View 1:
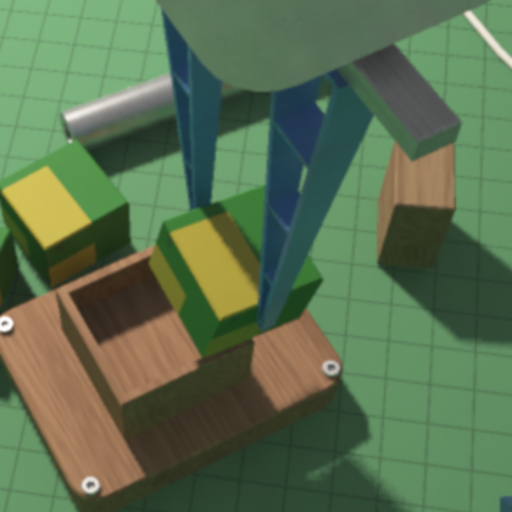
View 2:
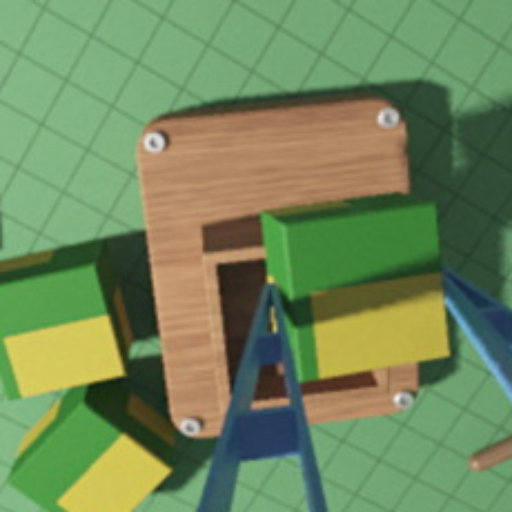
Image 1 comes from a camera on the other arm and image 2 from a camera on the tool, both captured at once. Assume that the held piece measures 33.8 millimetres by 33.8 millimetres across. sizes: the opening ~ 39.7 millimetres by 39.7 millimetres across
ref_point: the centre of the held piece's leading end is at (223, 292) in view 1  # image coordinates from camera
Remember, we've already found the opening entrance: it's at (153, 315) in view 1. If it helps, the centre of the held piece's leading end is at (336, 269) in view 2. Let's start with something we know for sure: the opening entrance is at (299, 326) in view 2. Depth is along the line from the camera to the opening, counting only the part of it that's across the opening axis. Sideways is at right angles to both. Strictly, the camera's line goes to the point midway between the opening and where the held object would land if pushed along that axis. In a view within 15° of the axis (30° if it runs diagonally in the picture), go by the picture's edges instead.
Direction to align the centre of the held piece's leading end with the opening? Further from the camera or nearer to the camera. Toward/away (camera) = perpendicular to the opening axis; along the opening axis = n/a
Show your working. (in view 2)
View 2: leading end at (336, 269), opening at (299, 326)
View 1: leading end at (223, 292), opening at (153, 315)
Let g be the gap along the axis, d the offset away from view 2's camera, and s the offset to the right in view 2
s ≈ 13.8 mm
In view 2 it looks -10.3 mm out along the axis: 0.43 g + 0.9 d - 0.07 s = -10.3
In view 1 it looks 6.3 mm out along the axis: 0.51 g - 0.58 d - 0.64 s = 6.3
Solving: g = 11.6 mm, d = -15.9 mm
=> Further
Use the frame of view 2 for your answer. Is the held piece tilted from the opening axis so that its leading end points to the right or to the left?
Left
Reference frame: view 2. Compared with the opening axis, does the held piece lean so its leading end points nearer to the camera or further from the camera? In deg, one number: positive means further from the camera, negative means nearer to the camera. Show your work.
Leading end at (336, 269)
20 mm back along its center line: (362, 287)
If it were straight, that would be at (352, 301)
The difference has a component of 9.0 px nearer to the camera
At about 4.29 px/mm, that's 9.0 / 4.29 = 2.1 mm
Its back end leans asin(2.1 / 20) = 6° that way, so its leading end points further from the camera
=> 6
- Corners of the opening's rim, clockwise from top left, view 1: (67, 292), (179, 242), (241, 338), (125, 393)
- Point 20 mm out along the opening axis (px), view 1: (152, 280)
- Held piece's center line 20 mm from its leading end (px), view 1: (240, 257)
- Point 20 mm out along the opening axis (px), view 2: (310, 362)
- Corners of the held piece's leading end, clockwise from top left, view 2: (263, 211), (394, 193), (407, 324), (278, 346)
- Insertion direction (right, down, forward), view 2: [-0.08, -0.24, 0.97]
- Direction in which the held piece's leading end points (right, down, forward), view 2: [-0.19, -0.08, 0.98]
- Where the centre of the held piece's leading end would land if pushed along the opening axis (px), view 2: (328, 253)
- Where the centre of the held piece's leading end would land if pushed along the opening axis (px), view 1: (222, 312)
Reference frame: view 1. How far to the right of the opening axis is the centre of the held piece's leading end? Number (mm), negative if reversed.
21.0
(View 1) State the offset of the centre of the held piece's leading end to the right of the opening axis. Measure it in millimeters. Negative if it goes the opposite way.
21.0
